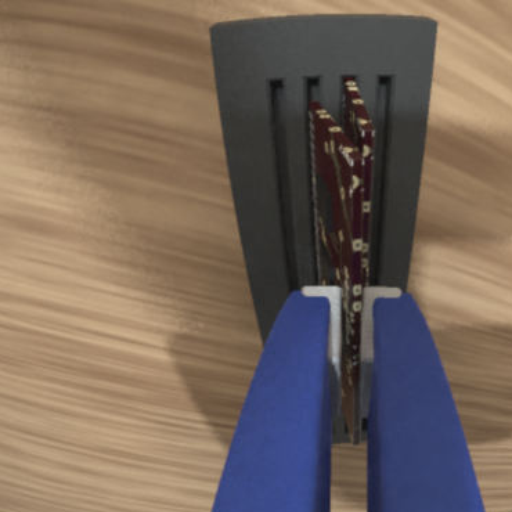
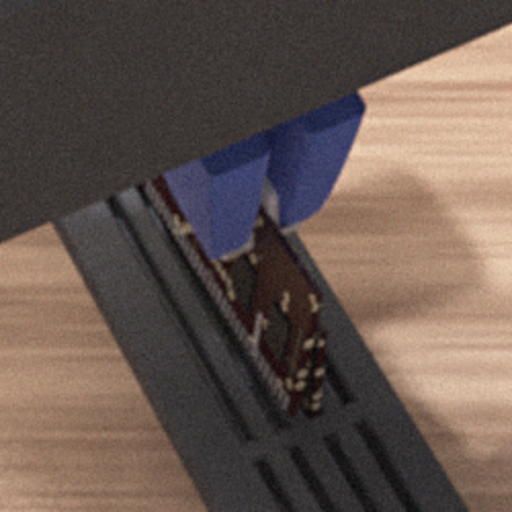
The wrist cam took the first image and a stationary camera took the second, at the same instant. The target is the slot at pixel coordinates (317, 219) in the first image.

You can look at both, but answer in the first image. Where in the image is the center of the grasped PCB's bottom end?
[319, 243]
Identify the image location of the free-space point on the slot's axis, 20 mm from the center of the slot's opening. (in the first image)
[322, 277]
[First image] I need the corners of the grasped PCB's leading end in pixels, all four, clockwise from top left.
[309, 107], [317, 106], [328, 341], [322, 342]
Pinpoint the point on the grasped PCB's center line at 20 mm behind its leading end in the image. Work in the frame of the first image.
[339, 299]
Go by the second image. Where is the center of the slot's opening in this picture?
[208, 298]
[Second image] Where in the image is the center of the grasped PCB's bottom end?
[216, 296]
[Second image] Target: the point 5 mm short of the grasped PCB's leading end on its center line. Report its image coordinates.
[219, 278]
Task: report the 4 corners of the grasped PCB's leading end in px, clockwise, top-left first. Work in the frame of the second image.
[145, 191], [152, 189], [294, 410], [286, 412]
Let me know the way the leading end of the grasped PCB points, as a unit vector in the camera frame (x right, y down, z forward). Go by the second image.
[-0.07, 0.70, 0.71]
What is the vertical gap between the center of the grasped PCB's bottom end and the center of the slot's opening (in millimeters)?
5
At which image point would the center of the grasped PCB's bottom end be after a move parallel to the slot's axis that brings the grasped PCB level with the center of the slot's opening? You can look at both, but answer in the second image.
[215, 311]
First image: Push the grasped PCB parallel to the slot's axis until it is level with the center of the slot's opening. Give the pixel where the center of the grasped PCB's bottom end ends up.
[318, 231]
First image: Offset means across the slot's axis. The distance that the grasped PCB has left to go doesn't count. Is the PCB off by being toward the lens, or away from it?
Away from the lens, 3 mm.
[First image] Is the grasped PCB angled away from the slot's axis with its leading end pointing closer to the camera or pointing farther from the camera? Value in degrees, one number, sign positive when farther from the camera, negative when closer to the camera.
+5
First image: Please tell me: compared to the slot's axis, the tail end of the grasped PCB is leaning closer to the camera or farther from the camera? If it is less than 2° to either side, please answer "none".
Closer
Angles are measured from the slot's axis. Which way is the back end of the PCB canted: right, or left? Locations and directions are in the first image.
It's canted right.
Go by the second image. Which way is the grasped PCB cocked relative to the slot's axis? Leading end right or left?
Left
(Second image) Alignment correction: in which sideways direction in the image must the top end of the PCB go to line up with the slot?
Left
